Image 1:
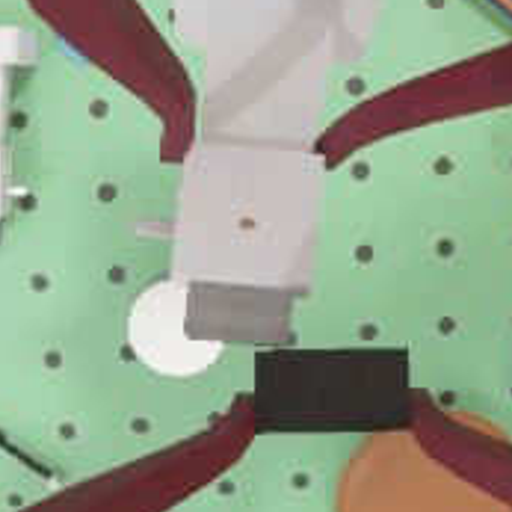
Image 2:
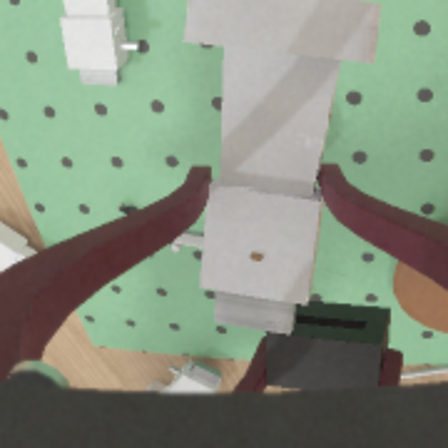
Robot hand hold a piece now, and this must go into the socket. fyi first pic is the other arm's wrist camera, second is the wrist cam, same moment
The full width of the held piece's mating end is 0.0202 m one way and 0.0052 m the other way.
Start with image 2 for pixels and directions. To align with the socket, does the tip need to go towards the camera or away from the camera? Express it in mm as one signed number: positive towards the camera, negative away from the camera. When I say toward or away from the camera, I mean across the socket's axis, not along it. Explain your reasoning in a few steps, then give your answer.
Image 2: tip at (253, 324), socket at (327, 322)
Image 1: tip at (235, 342), socket at (326, 353)
Let g be the gap along the axis, d the offset away from image 2's camera, and s the offset to the right in image 2
s ≈ -19.4 mm
In image 2 it looks -1.5 mm out along the axis: 0.92 g + 0.4 d + 0.03 s = -1.5
In image 1 it looks 2.6 mm out along the axis: 1.0 g - 0.09 d - 0.02 s = 2.6
Solving: g = 1.7 mm, d = -6.1 mm
So: -6.1

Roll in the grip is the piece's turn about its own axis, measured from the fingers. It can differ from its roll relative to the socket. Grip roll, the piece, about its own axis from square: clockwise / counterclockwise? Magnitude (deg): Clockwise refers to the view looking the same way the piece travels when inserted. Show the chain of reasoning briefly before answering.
Across its tip, its midline runs from (217, 318) to (290, 330)
Square in the fingers, that would run from (216, 320) to (290, 327)
So it's rolled about 10° clockwise
So: Clockwise, 10 degrees

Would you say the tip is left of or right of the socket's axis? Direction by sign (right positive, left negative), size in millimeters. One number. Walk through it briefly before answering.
Tip at (253, 324), socket at (327, 322)
Gap along the axis ≈ 1.6 mm
Pushed straight in, it lands at (253, 330)
Its miss has a component of 73.8 px left
Scale that way ≈ 3.8 px/mm
Offset = 73.8 / 3.8 = 19.4 mm
So: -19.4

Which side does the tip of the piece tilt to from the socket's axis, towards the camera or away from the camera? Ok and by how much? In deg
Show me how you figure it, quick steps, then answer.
If it were straight, the piece would be seen about 66° from end-on
It's seen about 65° from end-on
Its back end leans 66 - 65 = 1° towards the camera, so its tip points away from the camera
So: Away, 1 degree

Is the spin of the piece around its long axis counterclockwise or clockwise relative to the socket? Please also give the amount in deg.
Counterclockwise, 7 degrees

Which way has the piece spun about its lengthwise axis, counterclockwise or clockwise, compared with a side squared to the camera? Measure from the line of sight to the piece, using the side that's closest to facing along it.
Clockwise
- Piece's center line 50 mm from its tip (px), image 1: (261, 102)
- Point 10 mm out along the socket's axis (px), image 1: (325, 305)
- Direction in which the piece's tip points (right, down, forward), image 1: [-0.07, 0.99, -0.12]
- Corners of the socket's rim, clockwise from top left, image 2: (293, 314), (367, 321), (364, 329), (288, 322)
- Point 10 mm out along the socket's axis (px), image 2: (329, 287)
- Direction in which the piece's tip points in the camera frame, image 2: [-0.12, 0.99, 0.11]
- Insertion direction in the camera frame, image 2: [-0.02, 0.99, 0.10]
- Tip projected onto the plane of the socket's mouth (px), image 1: (235, 350)

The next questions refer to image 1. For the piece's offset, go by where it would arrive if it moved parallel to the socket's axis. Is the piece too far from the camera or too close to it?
Too close to the camera, by 9.6 mm.

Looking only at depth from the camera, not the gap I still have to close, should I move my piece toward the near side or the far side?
Toward the far side.

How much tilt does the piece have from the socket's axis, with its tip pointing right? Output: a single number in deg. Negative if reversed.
-6

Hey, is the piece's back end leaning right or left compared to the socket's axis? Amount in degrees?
Right, 6 degrees
